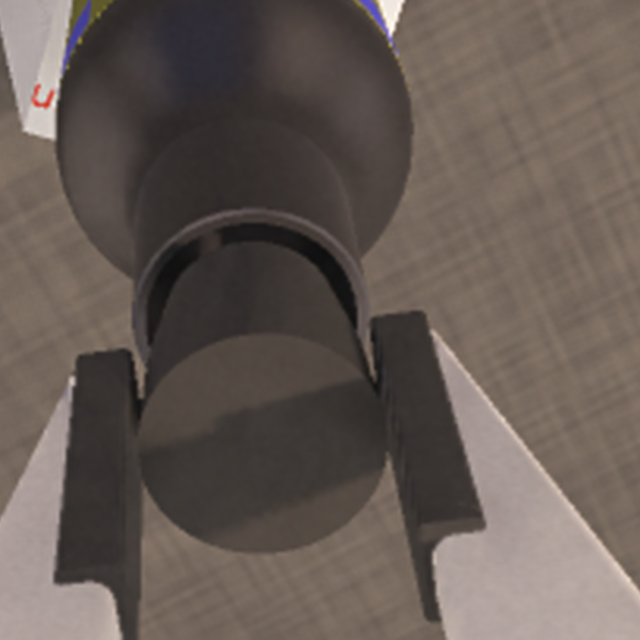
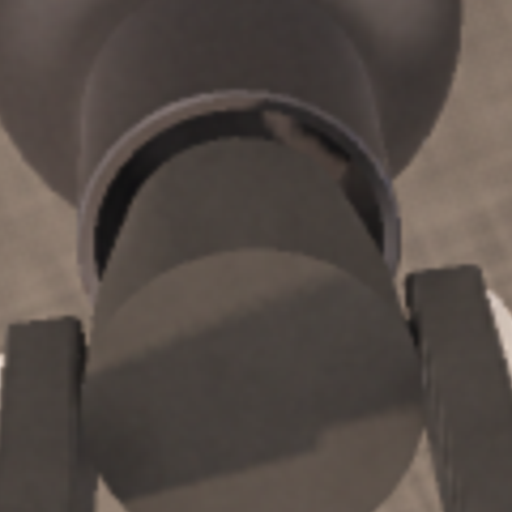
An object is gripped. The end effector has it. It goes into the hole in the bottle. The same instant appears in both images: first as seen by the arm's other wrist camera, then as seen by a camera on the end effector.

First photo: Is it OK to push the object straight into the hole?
Yes. It's lined up and straight, so slide it straight in.
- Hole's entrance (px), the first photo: (251, 321)
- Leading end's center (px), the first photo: (251, 321)
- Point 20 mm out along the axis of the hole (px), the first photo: (259, 405)
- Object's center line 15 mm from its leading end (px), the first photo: (257, 383)
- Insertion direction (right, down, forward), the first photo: [-0.05, -0.45, 0.89]
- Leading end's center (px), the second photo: (240, 247)
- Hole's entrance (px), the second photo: (239, 246)
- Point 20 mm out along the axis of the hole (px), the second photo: (248, 353)
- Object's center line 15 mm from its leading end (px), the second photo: (246, 326)
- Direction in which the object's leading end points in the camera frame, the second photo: [-0.05, -0.43, 0.90]
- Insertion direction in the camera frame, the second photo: [-0.05, -0.43, 0.90]
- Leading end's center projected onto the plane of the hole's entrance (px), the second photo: (240, 246)
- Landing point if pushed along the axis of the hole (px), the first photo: (251, 320)

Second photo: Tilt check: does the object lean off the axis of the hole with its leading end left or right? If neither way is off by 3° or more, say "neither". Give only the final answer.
neither
